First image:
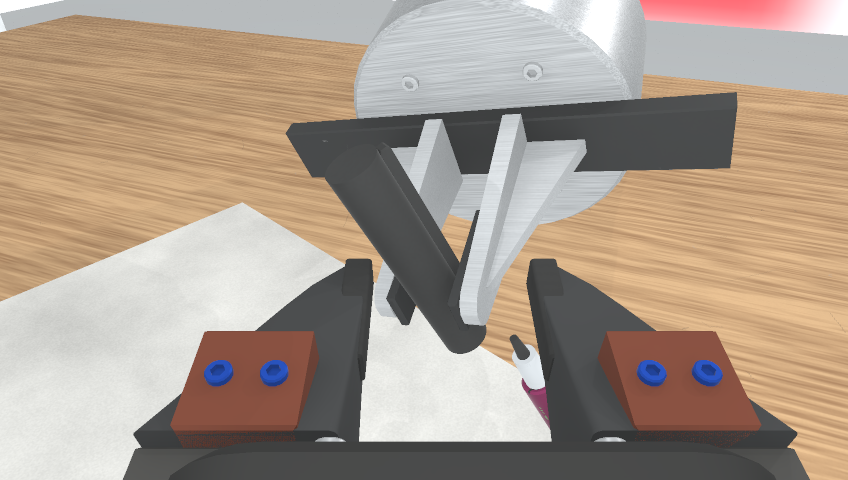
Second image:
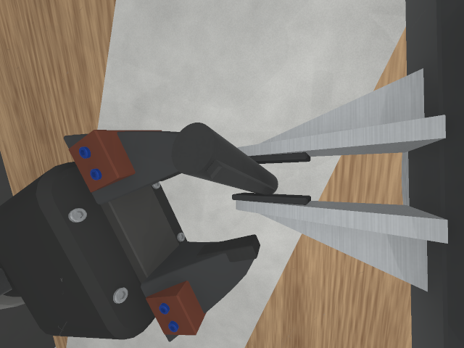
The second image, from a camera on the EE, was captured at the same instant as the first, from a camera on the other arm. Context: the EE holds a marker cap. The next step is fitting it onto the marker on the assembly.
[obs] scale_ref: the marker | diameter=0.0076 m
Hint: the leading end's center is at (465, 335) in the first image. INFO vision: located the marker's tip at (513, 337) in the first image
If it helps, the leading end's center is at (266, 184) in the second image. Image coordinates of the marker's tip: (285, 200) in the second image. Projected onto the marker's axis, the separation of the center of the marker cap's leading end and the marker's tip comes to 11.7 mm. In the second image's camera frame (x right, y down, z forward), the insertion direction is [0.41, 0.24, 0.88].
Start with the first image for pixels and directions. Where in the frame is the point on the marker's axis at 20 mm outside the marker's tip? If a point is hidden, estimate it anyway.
(483, 288)
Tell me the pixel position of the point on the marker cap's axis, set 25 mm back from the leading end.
(423, 272)
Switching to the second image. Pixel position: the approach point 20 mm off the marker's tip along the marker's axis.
(279, 196)
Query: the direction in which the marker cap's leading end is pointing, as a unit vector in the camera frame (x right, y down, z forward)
[0.46, 0.18, 0.87]
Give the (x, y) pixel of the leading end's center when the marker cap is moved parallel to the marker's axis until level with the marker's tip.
(271, 188)
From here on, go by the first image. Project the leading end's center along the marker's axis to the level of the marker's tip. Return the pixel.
(484, 362)
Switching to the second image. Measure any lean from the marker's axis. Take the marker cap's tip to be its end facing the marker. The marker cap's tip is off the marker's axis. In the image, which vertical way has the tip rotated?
Up
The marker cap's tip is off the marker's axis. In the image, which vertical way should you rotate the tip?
Down
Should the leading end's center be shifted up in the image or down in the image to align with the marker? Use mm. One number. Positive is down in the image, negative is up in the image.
7.4
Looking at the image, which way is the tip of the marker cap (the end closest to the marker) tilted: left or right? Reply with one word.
right
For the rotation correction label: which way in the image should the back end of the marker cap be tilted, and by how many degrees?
Right, 3°
